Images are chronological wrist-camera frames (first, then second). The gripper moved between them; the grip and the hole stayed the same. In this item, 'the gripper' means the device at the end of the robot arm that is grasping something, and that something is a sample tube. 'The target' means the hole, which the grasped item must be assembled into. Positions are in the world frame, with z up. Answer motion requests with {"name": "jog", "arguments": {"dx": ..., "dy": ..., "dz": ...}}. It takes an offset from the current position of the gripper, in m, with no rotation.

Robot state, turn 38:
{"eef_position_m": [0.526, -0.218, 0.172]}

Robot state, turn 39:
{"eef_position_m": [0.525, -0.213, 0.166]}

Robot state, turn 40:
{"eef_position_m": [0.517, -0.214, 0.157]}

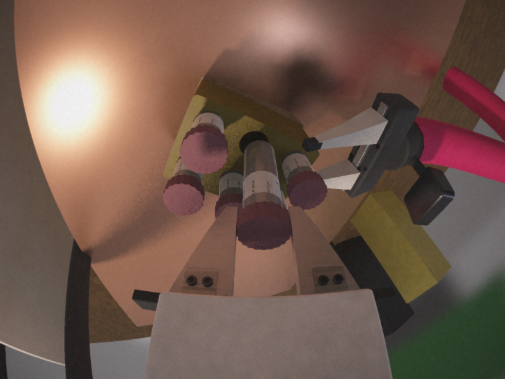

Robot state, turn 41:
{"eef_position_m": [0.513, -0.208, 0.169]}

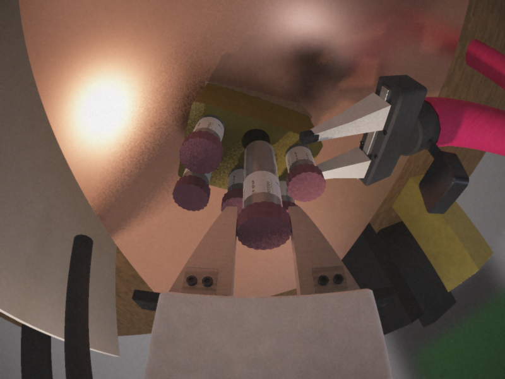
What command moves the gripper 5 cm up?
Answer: {"name": "jog", "arguments": {"dx": 0.000, "dy": 0.000, "dz": 0.050}}
